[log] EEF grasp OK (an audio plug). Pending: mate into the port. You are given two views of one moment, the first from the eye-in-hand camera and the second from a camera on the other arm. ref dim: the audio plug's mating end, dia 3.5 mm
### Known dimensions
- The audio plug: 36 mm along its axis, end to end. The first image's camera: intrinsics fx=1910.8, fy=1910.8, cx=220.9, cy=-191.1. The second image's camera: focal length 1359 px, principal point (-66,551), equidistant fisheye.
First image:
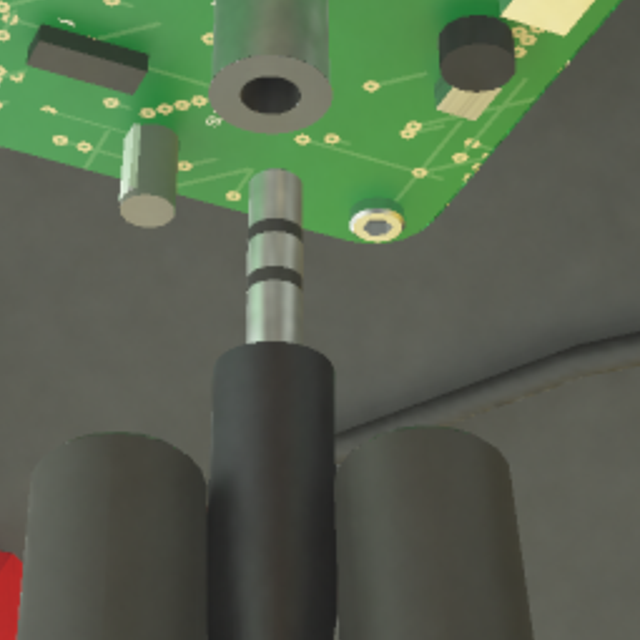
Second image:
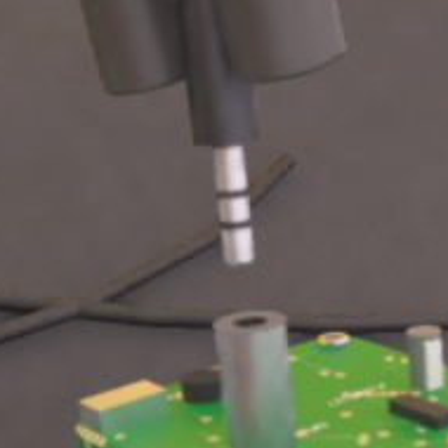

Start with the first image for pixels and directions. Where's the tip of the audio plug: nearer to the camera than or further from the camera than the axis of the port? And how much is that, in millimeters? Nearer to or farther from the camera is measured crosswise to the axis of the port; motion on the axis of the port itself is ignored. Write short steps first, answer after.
The first image: leading end at (276,178), port at (270,94)
The second image: leading end at (239,263), port at (249,322)
Let g be the gap along the axis, d the offset away from the first image's camera, and s the offset to the right in the first image
s ≈ 0.5 mm
In the first image it looks 5.4 mm out along the axis: 0.78 g + 0.63 d = 5.4
In the second image it looks -0.4 mm across the axis (right is positive): 0.55 d - 0.83 s = -0.4
Solving: g = 6.9 mm, d = 0.0 mm
So: 0.0 mm

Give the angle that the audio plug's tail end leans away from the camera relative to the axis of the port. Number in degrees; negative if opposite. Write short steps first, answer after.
If it were straight, the audio plug would be seen about 54° from end-on
It's seen about 56° from end-on
Its tail end leans 56 - 54 = 2° further from the camera, so its leading end points nearer to the camera
So: 2
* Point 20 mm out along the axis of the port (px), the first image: (266,353)
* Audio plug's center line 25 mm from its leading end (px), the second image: (214,43)
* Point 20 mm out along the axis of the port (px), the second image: (228,150)
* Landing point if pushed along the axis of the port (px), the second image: (246,321)
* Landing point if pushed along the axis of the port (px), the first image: (277,95)
